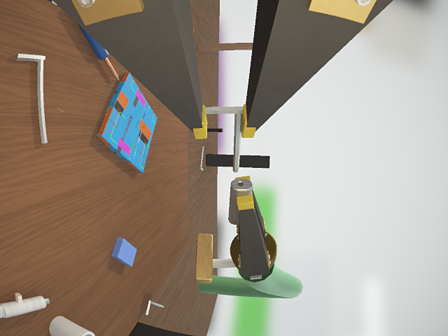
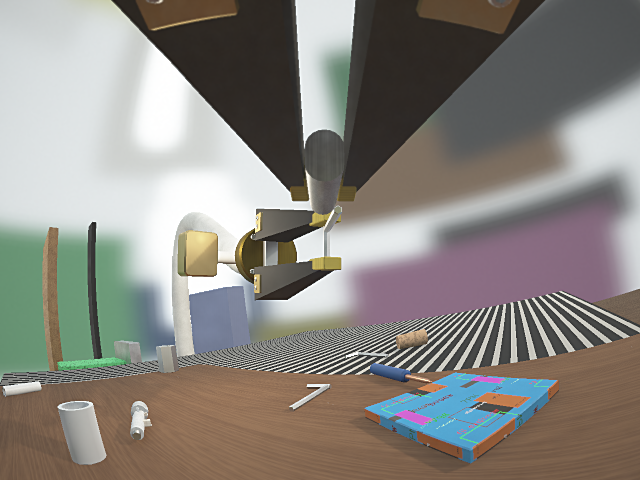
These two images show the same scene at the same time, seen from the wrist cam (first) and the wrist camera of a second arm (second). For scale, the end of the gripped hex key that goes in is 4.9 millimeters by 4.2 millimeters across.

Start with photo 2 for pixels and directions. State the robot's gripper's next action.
Tilt the gripped hex key's back end 5 degrees to the right, pivoting on its leading end. Move the gripped hex key 8 mm to the left and 4 mm toward the top of the picture. Then slide it straight in.
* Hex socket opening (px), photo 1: [240, 183]
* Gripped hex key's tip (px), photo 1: [235, 170]
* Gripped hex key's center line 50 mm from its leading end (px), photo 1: [238, 120]
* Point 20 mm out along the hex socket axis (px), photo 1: [242, 166]
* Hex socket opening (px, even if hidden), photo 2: [322, 199]
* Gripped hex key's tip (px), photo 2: [338, 209]
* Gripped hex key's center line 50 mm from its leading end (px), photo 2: [327, 227]
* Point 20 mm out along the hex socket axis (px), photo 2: [322, 208]
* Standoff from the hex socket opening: 7 mm
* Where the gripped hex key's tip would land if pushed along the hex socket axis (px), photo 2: [339, 206]
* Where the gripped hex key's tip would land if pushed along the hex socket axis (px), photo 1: [235, 176]
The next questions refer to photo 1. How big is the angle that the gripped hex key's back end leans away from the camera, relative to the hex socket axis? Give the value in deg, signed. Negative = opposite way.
-5
